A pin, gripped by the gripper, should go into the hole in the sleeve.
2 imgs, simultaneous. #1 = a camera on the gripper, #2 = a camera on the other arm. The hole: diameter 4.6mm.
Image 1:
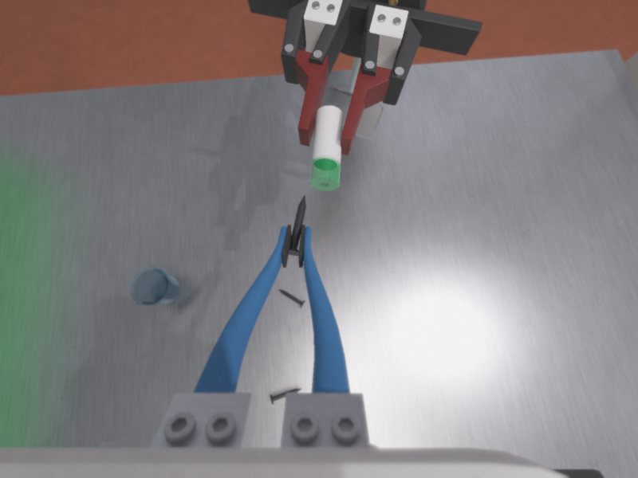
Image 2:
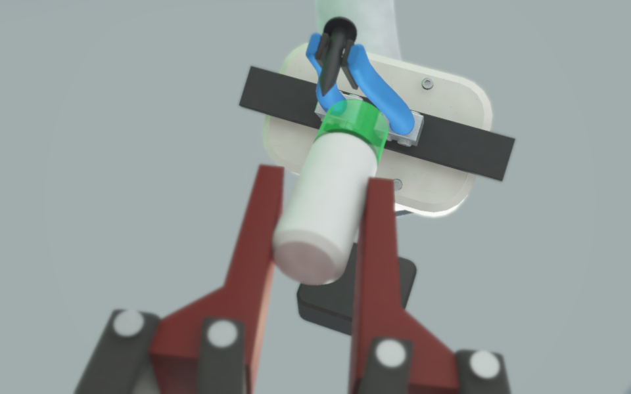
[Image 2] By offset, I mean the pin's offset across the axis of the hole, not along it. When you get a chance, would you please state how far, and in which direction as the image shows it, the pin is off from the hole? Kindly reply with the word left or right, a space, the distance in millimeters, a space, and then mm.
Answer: left 10 mm
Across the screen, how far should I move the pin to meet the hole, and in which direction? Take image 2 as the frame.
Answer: 10 mm to the right
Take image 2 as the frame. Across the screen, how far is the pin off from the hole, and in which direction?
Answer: 10 mm to the left
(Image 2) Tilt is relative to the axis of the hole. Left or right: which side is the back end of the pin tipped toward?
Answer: Left
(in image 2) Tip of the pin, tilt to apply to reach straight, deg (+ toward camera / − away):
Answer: -3°
